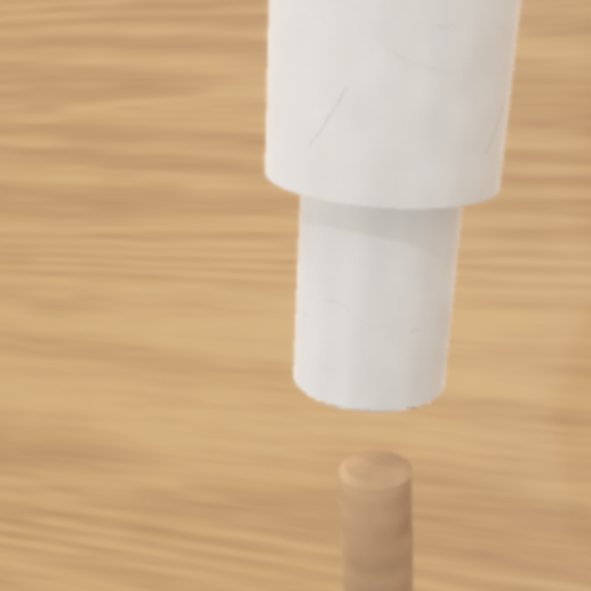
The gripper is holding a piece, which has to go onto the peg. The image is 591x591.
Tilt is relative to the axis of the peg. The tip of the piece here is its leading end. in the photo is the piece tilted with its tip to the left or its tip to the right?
left

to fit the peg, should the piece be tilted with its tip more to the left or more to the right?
right

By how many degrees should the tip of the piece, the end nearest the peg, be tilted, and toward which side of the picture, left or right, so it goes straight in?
5° to the right

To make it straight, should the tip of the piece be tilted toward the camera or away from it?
The tip should be tilted 4° away from the camera.

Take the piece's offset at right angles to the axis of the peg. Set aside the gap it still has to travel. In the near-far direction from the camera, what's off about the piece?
It's too near the camera.
